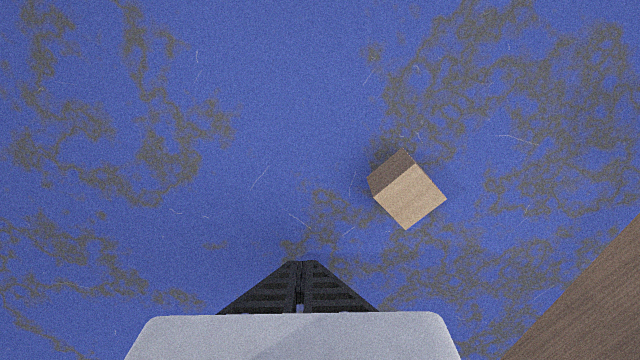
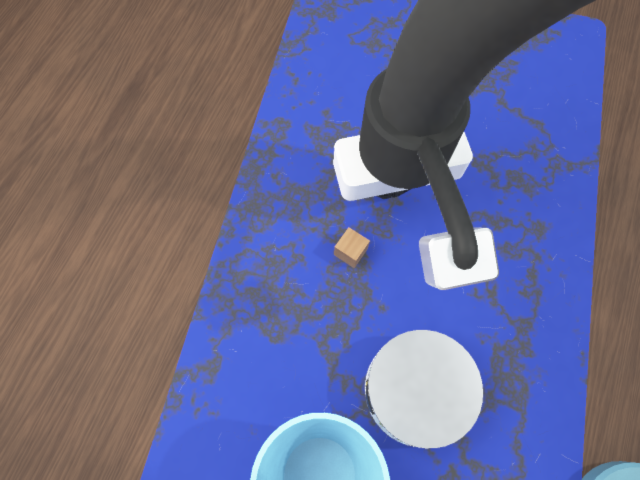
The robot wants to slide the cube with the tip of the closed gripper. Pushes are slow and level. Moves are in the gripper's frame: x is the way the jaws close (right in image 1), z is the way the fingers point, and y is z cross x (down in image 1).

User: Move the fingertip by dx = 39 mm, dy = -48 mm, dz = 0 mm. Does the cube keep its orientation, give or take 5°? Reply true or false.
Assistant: false
